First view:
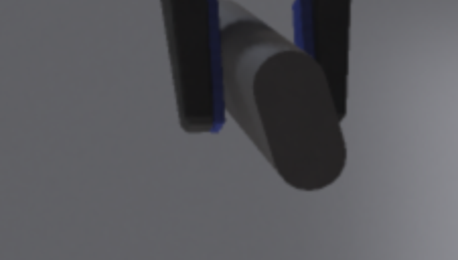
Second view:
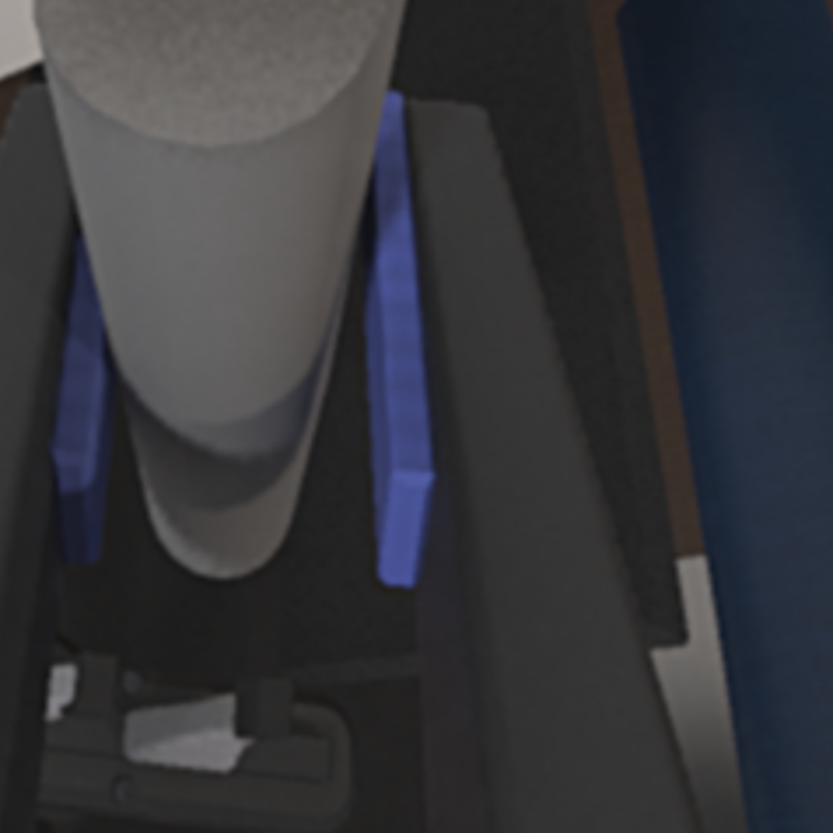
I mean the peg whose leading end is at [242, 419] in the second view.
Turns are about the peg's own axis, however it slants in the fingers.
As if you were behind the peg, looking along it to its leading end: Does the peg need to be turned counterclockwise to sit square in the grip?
Yes
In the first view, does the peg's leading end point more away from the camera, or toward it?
Toward
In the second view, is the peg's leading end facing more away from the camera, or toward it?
Away
